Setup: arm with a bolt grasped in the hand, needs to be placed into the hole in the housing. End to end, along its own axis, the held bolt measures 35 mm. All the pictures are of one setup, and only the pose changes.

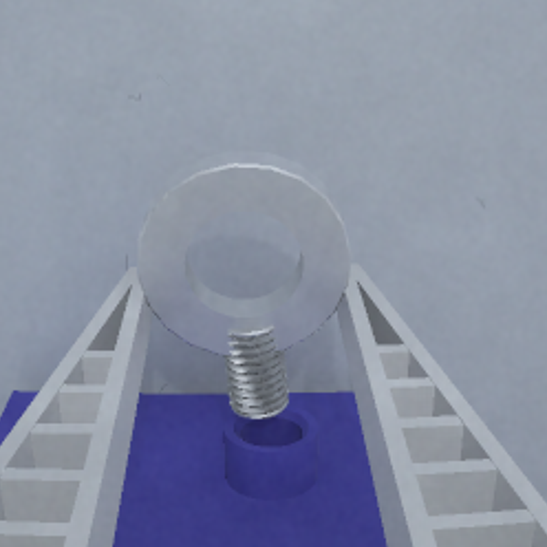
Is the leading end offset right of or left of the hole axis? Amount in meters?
0.001 m left
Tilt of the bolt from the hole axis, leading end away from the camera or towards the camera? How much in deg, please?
5° away
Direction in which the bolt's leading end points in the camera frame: [0.09, 0.93, 0.36]

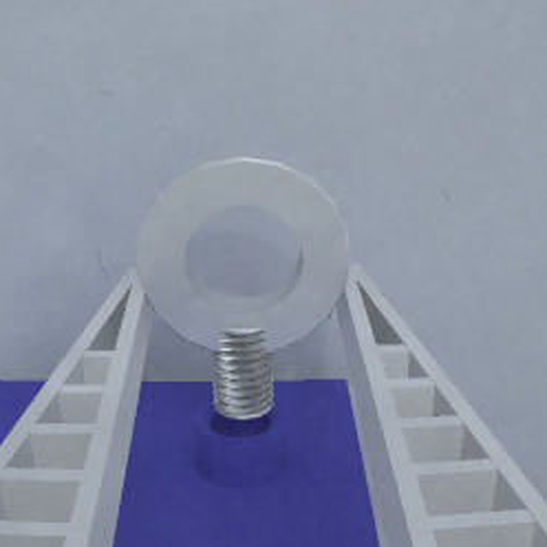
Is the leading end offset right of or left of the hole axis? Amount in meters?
0.000 m
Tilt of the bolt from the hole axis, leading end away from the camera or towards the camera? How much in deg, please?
0°
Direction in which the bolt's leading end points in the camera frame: [0.00, 0.95, 0.32]

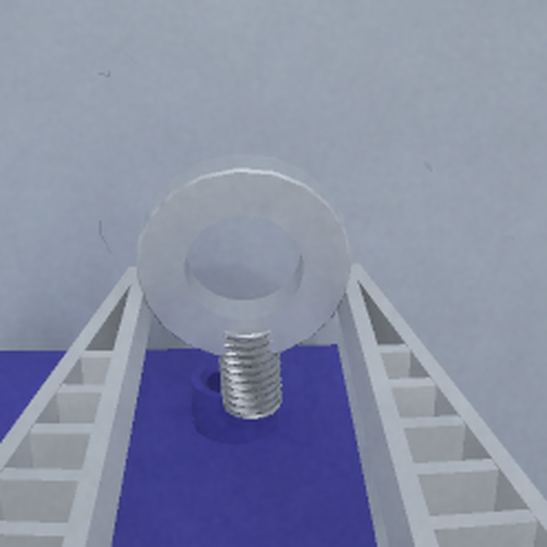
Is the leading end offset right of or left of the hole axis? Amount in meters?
0.002 m right
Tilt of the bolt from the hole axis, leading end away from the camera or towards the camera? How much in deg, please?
5° away
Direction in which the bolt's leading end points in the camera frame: [0.05, 0.92, 0.40]

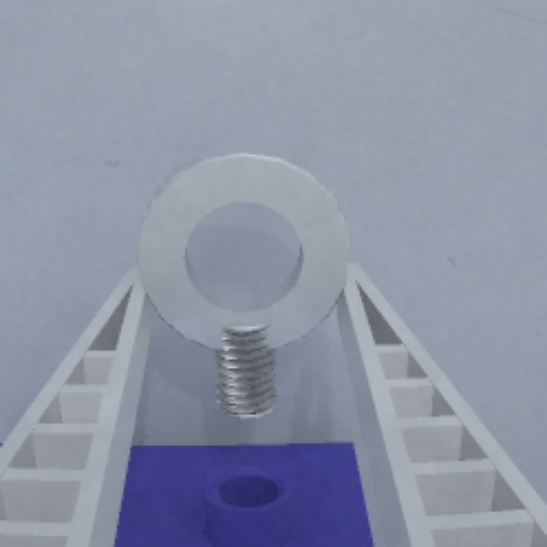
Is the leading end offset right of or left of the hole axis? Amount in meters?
0.000 m
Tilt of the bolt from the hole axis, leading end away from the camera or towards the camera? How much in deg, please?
0°
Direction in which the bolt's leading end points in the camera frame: [0.01, 0.96, 0.28]

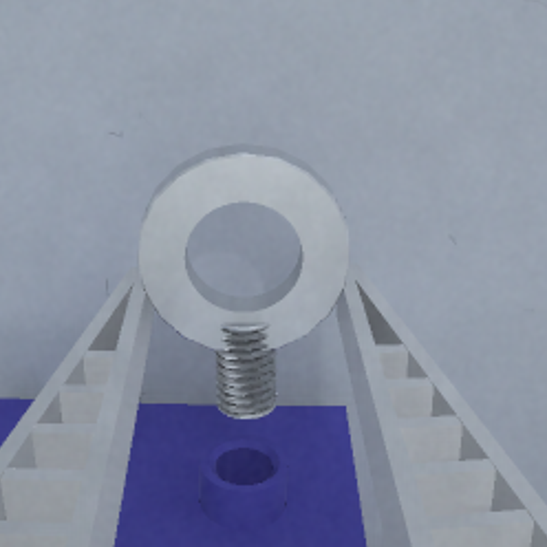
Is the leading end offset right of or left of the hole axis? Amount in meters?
0.000 m
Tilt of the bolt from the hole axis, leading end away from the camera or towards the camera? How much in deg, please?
8° towards
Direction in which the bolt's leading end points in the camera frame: [0.01, 0.96, 0.28]
